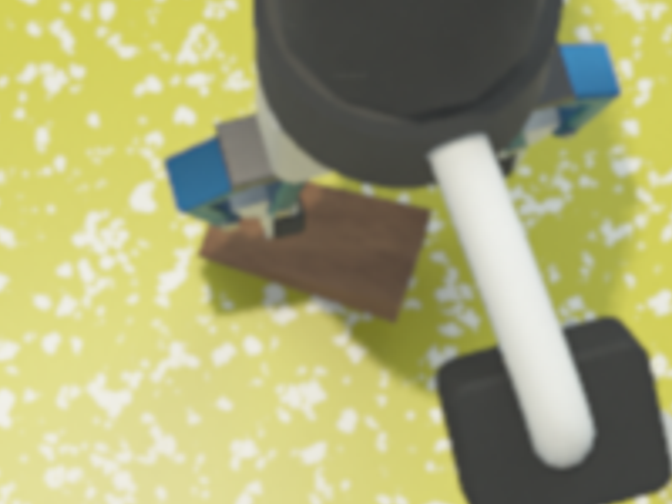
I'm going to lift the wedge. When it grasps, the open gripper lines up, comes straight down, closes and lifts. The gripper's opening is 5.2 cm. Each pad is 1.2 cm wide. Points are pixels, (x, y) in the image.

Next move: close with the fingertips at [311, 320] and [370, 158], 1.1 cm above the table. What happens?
It's held firmly, and lifts cleanly.
